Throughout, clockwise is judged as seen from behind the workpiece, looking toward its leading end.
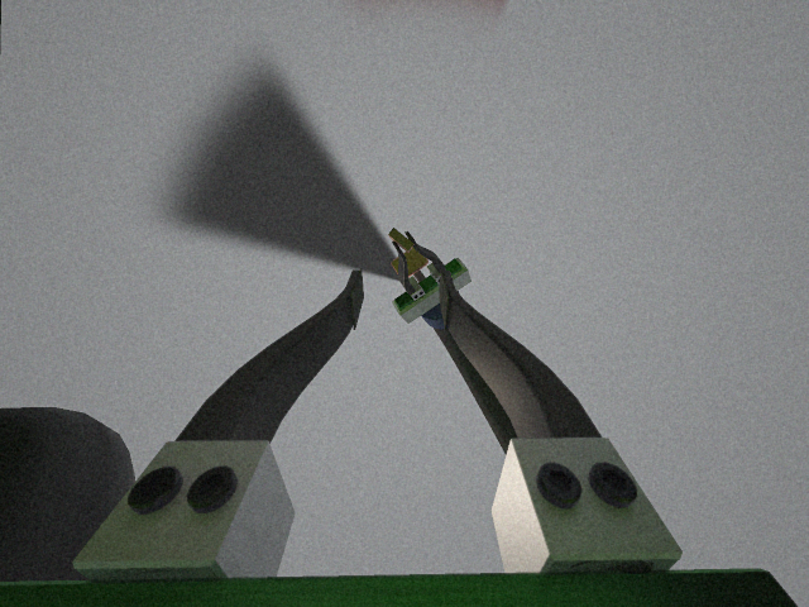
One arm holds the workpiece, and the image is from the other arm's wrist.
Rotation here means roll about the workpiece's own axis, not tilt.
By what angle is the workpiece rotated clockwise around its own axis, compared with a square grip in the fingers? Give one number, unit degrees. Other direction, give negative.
+17
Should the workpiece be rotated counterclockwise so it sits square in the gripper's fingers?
Yes
